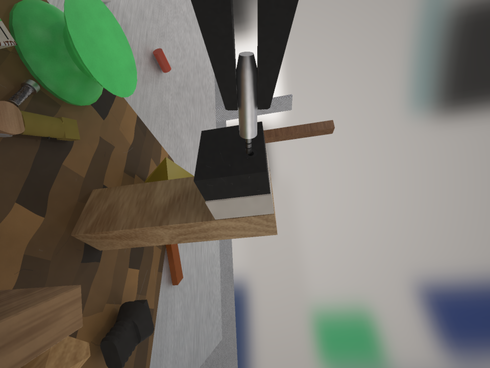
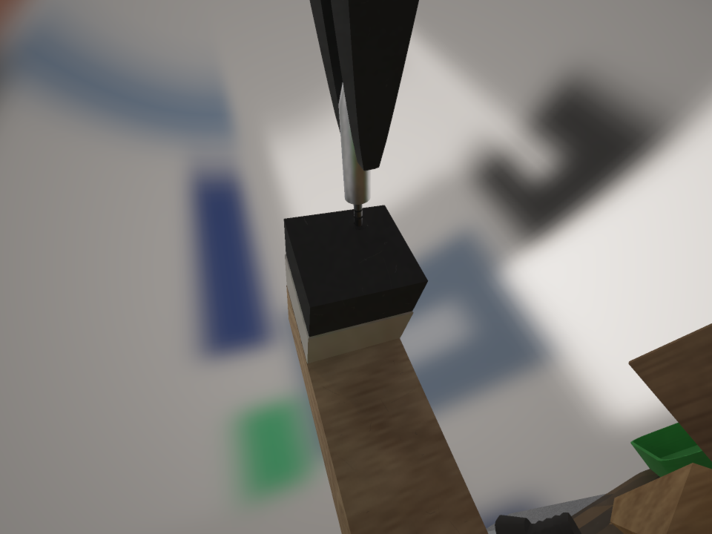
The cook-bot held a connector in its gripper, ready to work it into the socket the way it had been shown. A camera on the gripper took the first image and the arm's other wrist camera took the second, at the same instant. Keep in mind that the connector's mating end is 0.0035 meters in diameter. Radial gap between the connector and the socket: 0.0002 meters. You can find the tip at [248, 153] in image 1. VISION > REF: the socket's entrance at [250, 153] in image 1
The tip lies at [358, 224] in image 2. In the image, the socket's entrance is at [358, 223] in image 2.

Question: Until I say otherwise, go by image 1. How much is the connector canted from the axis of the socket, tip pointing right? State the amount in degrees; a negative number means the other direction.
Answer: -9
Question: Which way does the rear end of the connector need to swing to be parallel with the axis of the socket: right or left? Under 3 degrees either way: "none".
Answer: Left
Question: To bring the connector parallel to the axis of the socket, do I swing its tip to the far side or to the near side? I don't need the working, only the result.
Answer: Far side
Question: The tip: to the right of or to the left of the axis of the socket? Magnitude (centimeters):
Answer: 0.13 cm left
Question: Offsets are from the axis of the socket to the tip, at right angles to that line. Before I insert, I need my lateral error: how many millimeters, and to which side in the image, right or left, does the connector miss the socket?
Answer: 1.3 mm, left
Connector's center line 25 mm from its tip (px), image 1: [247, 116]
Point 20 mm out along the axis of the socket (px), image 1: [245, 128]
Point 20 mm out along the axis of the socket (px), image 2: [365, 185]
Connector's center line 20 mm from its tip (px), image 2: [357, 183]
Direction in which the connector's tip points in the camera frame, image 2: [0.03, 0.70, 0.72]
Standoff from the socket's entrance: 0.04 cm
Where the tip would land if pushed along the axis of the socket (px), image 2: [358, 225]
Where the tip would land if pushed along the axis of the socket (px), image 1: [248, 153]
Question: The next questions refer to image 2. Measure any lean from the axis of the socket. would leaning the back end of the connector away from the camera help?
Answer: no
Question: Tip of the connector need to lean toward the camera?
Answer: No
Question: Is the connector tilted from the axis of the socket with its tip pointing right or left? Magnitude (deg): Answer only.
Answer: 10 degrees right
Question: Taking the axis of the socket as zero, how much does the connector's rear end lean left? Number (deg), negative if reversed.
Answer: 10
